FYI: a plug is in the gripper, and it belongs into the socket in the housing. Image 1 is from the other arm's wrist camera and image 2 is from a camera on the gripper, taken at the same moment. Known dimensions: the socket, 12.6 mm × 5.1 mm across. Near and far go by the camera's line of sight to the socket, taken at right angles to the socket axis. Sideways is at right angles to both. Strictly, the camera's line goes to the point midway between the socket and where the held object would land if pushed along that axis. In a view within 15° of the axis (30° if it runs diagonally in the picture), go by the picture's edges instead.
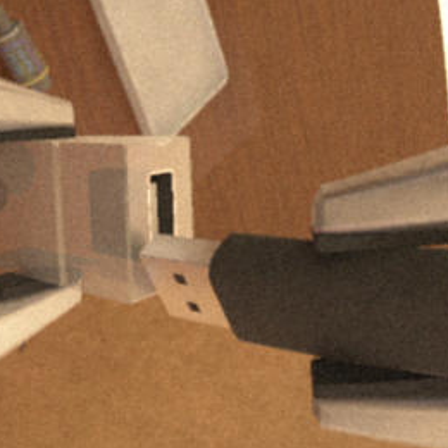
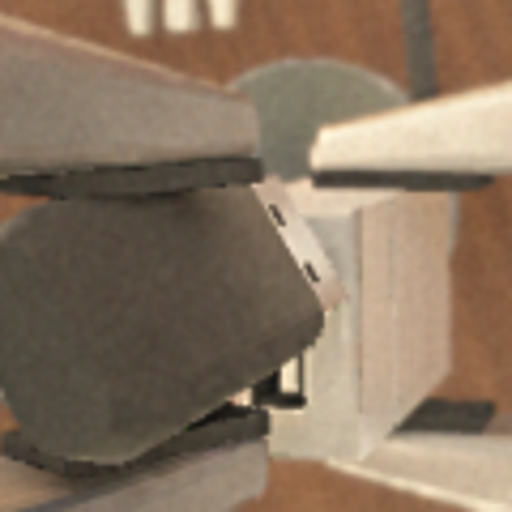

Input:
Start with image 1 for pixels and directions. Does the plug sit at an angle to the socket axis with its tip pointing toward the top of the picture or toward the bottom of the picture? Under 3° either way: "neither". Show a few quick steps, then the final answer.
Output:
Tip at (162, 275)
30 mm back along its center line: (370, 306)
If it were straight, that would be at (370, 307)
The difference has a component of 0.2 px toward the top of the picture
At about 8.92 px/mm, that's 0.2 / 8.92 = 0.0 mm
Its tail end leans asin(0.0 / 30) = 0° that way
=> neither
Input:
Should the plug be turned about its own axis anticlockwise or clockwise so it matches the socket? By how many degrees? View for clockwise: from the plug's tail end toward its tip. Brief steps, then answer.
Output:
Across its tip, its midline runs from (153, 286) to (171, 264)
Matched to the socket, that would run from (151, 279) to (172, 271)
So it's rolled about 31° anticlockwise
=> 31° clockwise
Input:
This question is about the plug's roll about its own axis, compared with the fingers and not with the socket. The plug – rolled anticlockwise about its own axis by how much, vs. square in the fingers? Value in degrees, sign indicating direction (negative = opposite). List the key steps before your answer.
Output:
Across its tip, its midline runs from (153, 286) to (171, 264)
Square in the fingers, that would run from (151, 279) to (172, 271)
So it's rolled about 31° anticlockwise
=> 31
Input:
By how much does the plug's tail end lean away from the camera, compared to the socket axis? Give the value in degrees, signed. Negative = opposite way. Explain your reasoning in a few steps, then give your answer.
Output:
Tip at (162, 275)
30 mm back along its center line: (370, 306)
If it were straight, that would be at (370, 307)
The difference has a component of 0.2 px further from the camera
At about 3.06 px/mm, that's 0.2 / 3.06 = 0.1 mm
Its tail end leans asin(0.1 / 30) = 0° that way
=> 0
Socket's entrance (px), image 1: (162, 217)
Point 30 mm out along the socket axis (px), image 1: (367, 235)
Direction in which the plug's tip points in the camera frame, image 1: [-0.76, 0.05, 0.65]
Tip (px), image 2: (292, 249)
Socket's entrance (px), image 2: (275, 336)
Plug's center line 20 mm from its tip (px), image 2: (209, 282)
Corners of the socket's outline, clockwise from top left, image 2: (244, 262), (302, 263), (306, 409), (249, 407)
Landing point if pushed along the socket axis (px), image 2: (297, 247)
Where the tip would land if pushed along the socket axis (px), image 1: (154, 273)
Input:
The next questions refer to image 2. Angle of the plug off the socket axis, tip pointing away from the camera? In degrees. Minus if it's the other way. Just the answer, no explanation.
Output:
0
